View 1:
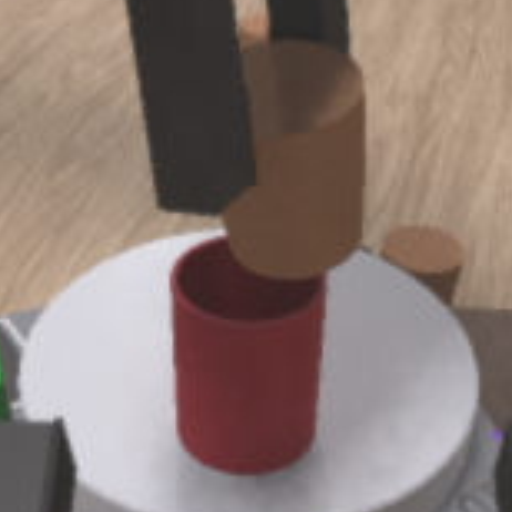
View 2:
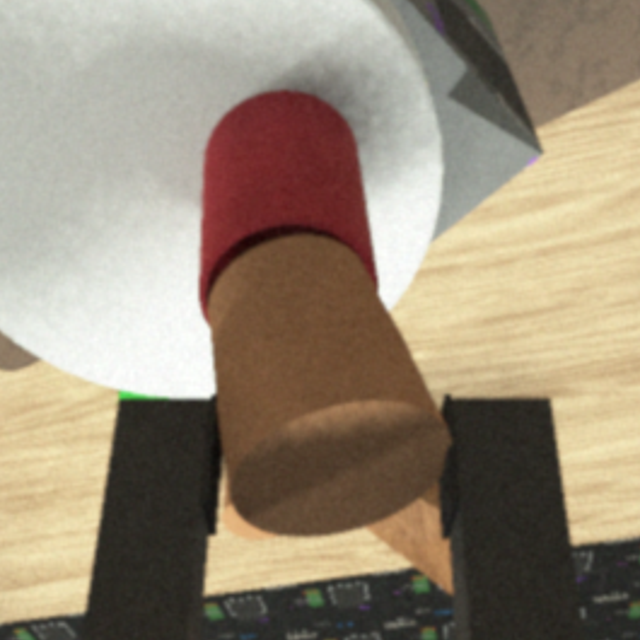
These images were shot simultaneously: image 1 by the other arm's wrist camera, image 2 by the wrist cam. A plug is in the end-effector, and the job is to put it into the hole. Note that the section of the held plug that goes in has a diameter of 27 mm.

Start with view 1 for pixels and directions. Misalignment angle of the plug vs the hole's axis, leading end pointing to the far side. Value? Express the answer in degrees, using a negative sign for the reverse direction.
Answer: +7
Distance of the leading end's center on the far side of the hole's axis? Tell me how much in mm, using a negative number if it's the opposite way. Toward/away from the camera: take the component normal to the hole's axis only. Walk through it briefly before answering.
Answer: View 1: leading end at (295,233), hole at (248,276)
View 2: leading end at (288,302), hole at (288,296)
Let g be the gap along the axis, d the offset away from view 1's camera, and s the offset to the right in view 1
s ≈ 8.4 mm
In view 1 it looks 8.0 mm out along the axis: 0.81 g + 0.59 d - 0.01 s = 8.0
In view 2 it looks -0.1 mm across the axis (right is positive): -0.93 d - 0.38 s = -0.1
Solving: g = 12.4 mm, d = -3.3 mm
Answer: -3.3
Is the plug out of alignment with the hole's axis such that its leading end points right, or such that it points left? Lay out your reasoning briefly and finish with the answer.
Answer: Leading end at (295,233)
30 mm back along its center line: (276,95)
If it were straight, that would be at (301,84)
The difference has a component of 25.9 px left
At about 6.22 px/mm, that's 25.9 / 6.22 = 4.2 mm
Its back end leans asin(4.2 / 30) = 8° that way, so its leading end points right
Answer: Right
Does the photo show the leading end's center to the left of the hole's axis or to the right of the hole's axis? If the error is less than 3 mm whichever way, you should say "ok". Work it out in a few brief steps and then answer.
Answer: Leading end at (295,233), hole at (248,276)
Gap along the axis ≈ 12.5 mm
Pushed straight in, it lands at (293,289)
Its miss has a component of 44.9 px right
Scale that way ≈ 5.35 px/mm
Offset = 44.9 / 5.35 = 8.4 mm
Answer: Right
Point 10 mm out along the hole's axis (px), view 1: (249,233)
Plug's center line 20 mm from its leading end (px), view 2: (319,405)
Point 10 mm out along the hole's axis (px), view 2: (290,337)
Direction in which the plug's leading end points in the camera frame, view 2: [-0.18, -0.82, 0.55]
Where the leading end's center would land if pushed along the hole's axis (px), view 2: (285,250)
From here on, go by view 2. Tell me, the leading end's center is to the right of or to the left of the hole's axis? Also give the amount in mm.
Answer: 0.1 mm left
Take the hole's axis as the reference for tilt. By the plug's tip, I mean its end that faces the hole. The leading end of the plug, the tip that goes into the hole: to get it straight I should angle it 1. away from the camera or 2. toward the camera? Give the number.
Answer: 1
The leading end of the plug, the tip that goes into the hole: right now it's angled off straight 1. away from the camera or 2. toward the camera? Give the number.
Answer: 2
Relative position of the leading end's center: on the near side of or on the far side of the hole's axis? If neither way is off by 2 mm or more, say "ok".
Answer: Near side
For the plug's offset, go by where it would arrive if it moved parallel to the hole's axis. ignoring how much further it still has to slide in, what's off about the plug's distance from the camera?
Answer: it's too close
